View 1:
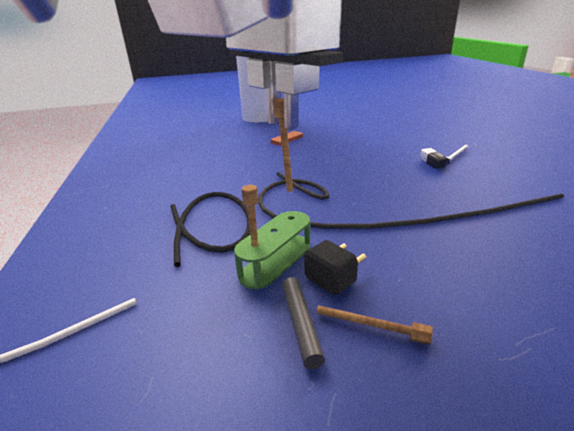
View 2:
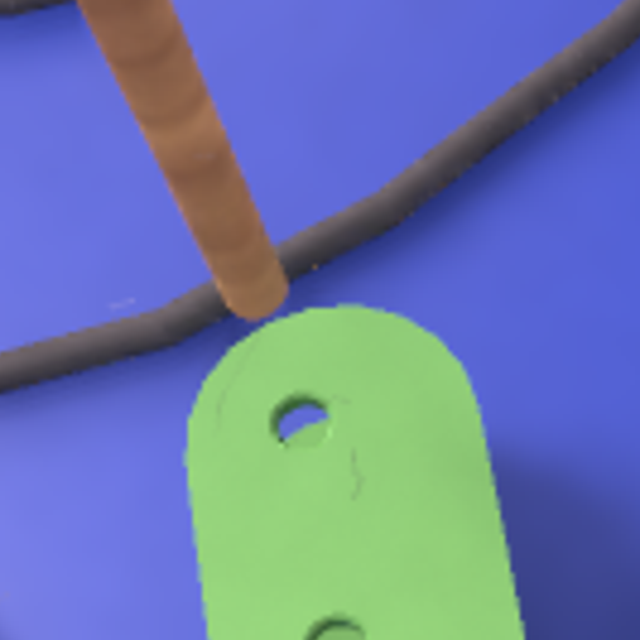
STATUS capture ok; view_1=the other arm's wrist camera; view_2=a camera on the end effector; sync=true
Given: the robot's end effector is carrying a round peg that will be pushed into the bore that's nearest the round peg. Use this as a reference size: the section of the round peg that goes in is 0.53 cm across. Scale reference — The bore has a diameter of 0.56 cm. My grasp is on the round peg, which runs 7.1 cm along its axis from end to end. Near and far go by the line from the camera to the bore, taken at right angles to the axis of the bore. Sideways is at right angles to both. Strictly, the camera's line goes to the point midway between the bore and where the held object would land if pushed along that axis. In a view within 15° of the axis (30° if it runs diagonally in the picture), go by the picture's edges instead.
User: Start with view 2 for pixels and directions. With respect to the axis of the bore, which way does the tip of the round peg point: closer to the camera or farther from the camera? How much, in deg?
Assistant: Farther, 2.3°
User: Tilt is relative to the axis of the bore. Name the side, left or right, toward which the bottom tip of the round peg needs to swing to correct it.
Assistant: left
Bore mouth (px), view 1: (291,217)
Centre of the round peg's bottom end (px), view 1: (290,190)
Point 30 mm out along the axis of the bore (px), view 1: (289,184)
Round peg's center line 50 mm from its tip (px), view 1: (283,128)
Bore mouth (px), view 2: (301,421)
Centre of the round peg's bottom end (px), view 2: (256,290)
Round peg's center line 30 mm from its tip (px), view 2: (166,92)
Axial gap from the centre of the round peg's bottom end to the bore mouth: 25.3 mm
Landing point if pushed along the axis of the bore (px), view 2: (301,421)
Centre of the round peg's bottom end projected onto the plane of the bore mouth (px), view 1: (291,217)
